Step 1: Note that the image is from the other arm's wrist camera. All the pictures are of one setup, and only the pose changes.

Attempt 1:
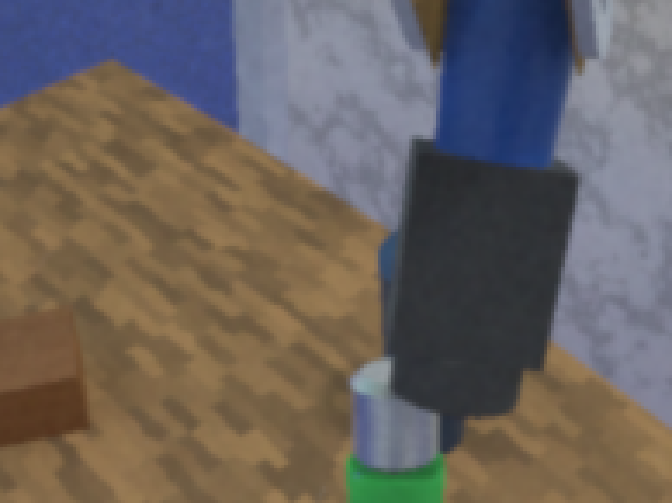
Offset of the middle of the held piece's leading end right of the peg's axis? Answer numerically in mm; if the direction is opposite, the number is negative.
9.9
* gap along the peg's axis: 1.6 mm

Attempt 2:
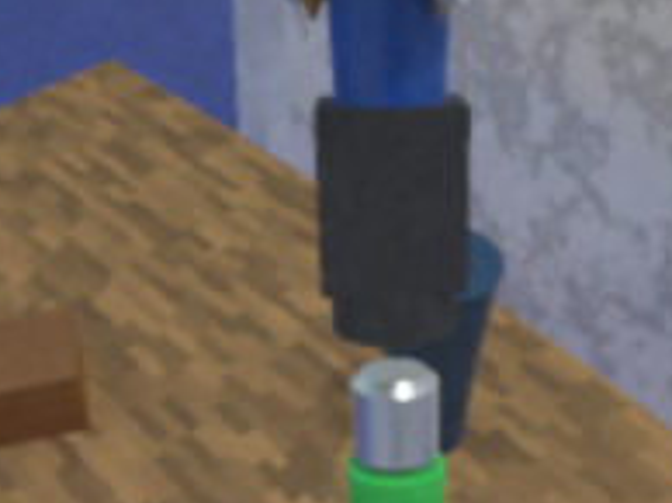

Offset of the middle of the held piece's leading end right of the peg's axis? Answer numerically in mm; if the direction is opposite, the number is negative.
0.0
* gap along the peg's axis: 8.0 mm

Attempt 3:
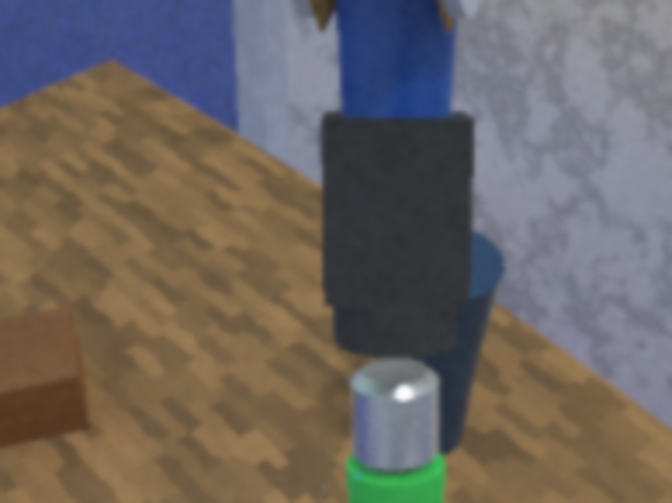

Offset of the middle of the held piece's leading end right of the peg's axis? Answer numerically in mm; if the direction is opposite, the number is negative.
0.1
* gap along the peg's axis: 5.5 mm

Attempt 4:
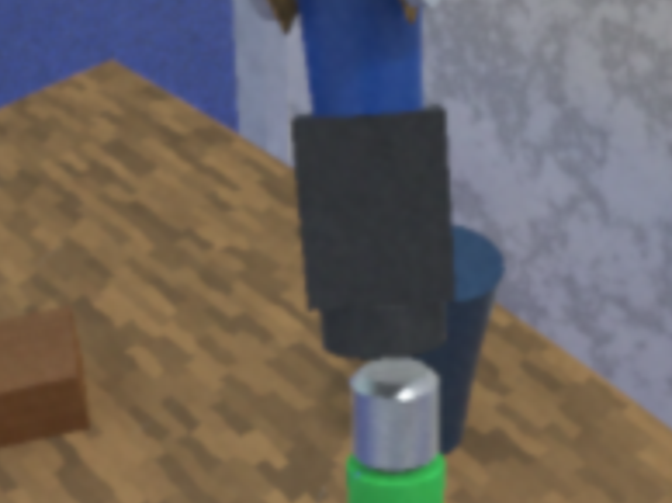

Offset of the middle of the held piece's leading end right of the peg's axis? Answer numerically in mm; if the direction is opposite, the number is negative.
-1.6
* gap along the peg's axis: 6.3 mm

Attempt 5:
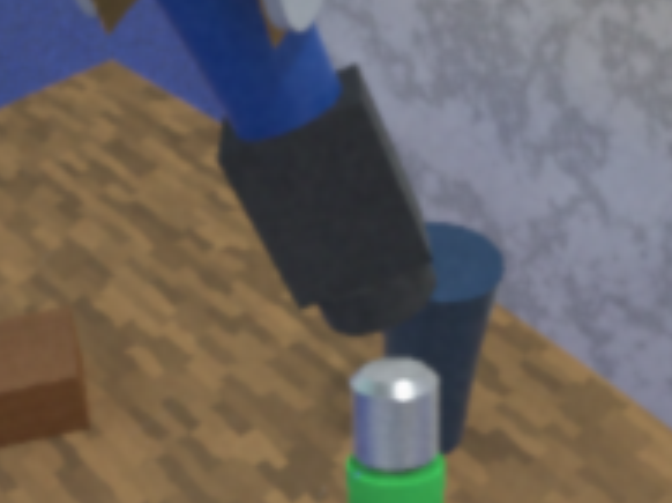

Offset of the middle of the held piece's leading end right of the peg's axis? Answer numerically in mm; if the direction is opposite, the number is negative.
-2.2
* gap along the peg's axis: 11.6 mm

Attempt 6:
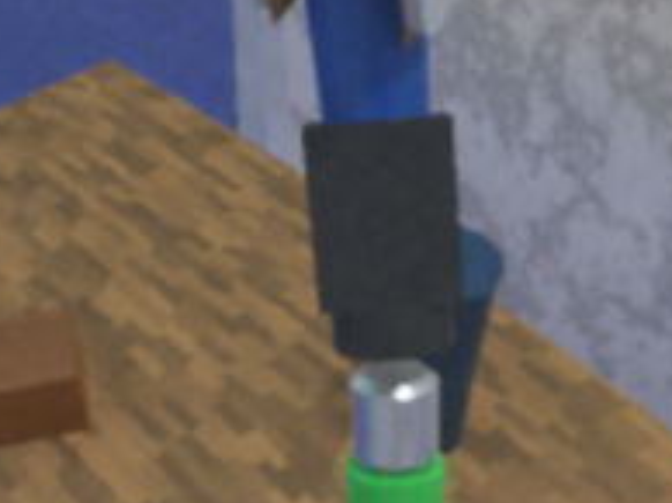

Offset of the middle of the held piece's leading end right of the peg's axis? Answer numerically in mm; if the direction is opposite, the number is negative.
0.1
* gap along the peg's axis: 4.8 mm

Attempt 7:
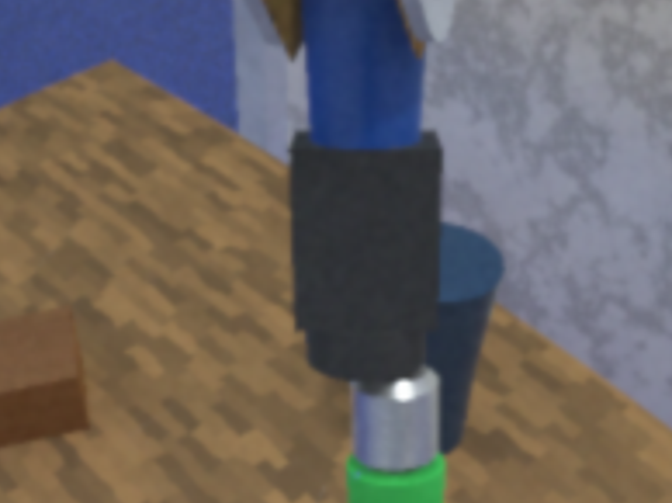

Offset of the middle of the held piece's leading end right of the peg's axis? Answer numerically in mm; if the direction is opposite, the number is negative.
-4.9
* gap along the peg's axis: 1.7 mm

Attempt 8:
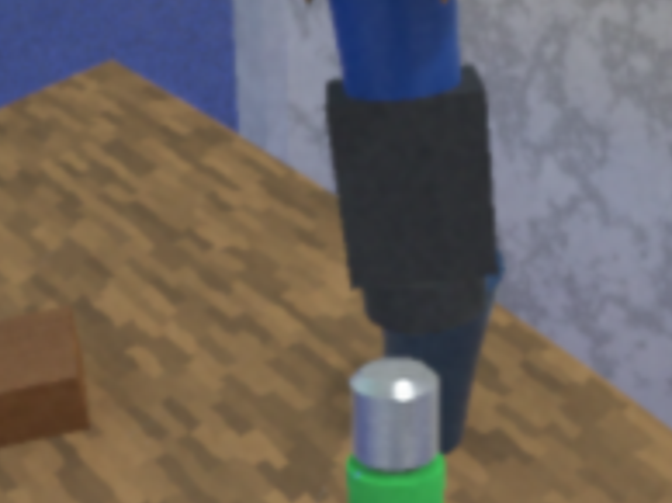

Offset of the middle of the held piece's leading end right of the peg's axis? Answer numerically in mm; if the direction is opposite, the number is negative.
5.5
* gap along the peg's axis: 11.8 mm
